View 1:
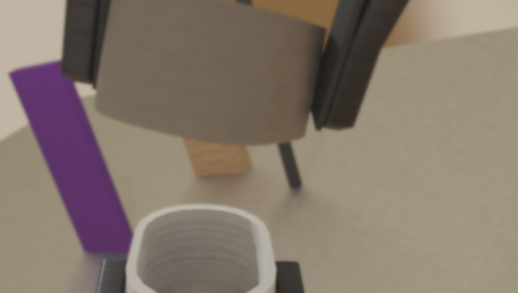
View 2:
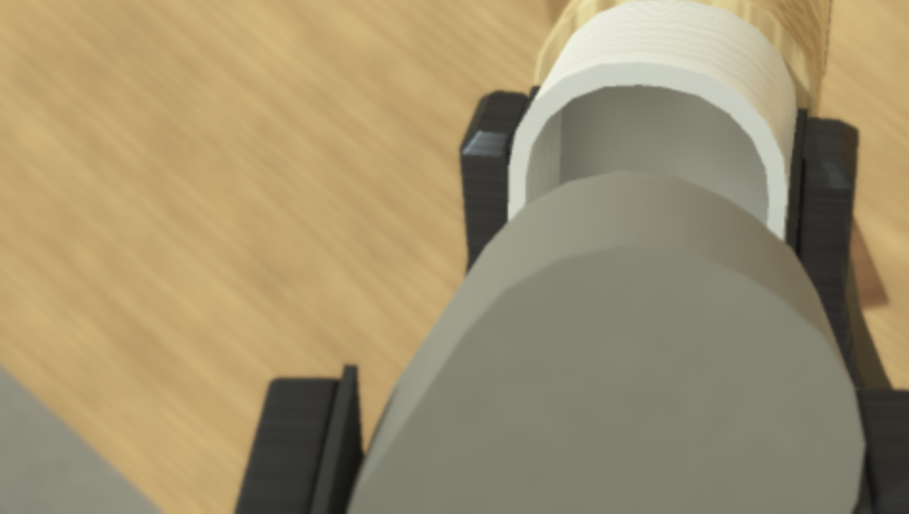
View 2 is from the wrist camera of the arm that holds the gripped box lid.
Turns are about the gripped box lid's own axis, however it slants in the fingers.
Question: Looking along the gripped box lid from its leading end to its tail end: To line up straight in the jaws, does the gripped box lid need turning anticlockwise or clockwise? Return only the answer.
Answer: Clockwise
